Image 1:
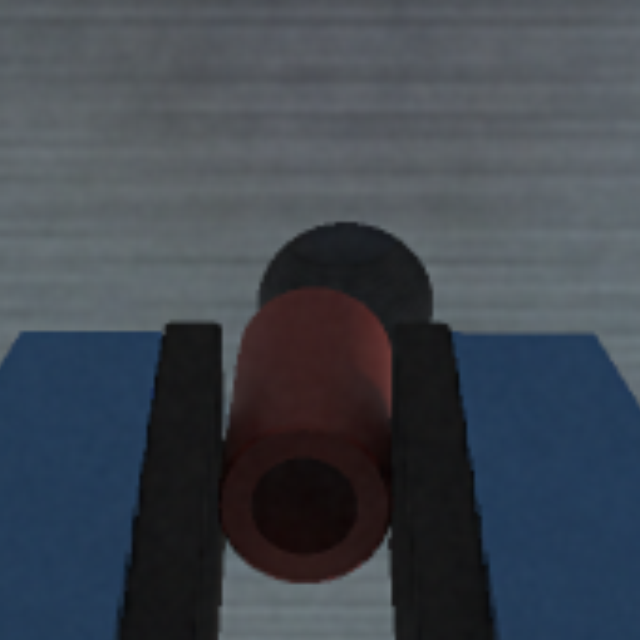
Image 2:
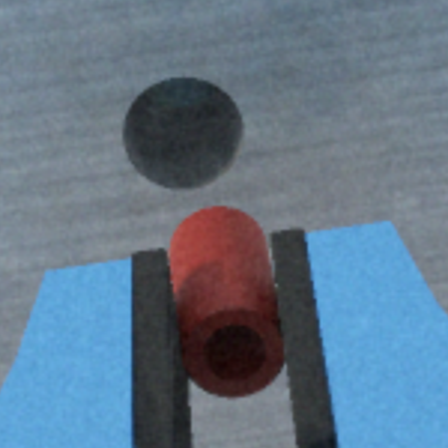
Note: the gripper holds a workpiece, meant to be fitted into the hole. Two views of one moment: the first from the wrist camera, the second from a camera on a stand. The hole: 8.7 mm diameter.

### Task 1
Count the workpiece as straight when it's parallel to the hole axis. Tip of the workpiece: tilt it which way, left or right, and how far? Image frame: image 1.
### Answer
2° to the left
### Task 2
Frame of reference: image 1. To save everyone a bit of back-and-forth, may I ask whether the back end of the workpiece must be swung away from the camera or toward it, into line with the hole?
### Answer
Away
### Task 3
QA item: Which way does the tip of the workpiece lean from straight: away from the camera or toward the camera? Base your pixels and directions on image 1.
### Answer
The tip leans 2° away from the camera.
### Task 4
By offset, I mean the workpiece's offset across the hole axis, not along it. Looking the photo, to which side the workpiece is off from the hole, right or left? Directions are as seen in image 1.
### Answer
Left
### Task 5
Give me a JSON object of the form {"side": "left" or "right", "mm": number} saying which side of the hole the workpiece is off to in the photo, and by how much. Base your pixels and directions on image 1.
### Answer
{"side": "left", "mm": 1.5}
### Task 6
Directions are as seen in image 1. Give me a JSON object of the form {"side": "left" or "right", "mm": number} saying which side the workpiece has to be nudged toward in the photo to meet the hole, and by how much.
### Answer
{"side": "right", "mm": 1.5}
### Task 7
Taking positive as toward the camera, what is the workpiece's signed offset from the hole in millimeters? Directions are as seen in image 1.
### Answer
+3.2 mm
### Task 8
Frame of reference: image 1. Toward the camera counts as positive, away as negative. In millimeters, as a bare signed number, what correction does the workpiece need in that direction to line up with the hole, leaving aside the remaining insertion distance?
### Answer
-3.2
